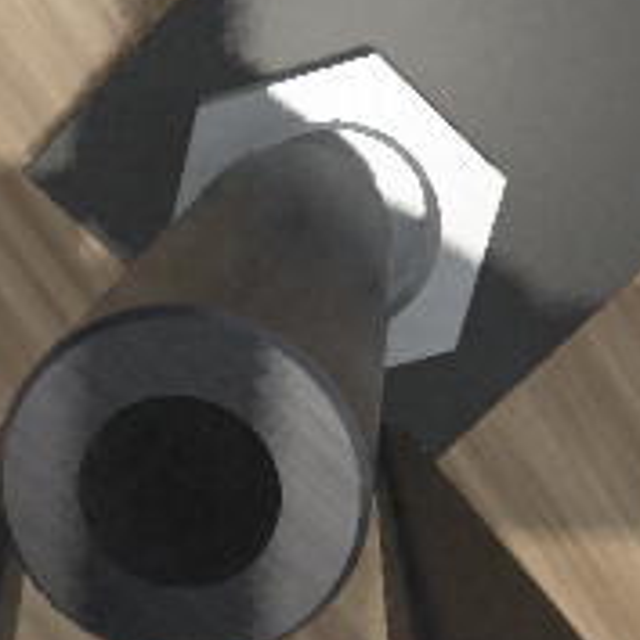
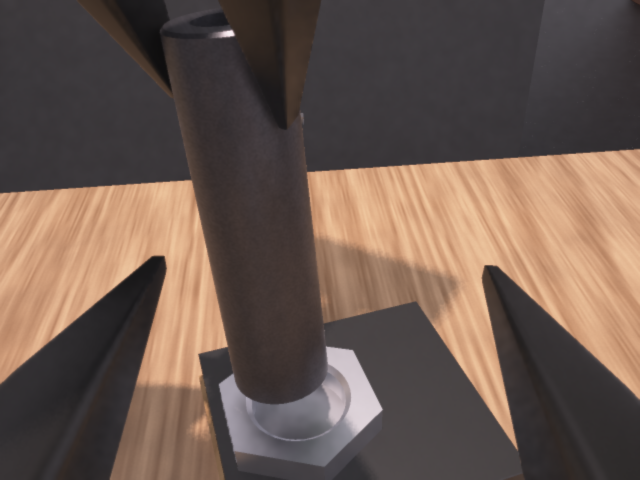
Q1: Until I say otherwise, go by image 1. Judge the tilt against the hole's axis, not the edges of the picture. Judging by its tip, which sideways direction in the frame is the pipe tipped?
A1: Right
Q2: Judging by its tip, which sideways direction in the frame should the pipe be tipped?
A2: Left
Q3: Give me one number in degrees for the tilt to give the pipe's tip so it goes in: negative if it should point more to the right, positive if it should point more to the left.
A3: +5.0°
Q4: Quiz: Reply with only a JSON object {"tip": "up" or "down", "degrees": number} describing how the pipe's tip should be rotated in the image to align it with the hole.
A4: {"tip": "up", "degrees": 2.3}
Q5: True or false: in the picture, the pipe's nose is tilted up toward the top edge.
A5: False
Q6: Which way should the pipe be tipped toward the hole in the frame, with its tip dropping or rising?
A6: rising
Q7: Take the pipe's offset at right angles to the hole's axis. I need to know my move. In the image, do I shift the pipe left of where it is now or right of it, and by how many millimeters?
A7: Right of it, 7 mm
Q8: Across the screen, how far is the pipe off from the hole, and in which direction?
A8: 7 mm to the left
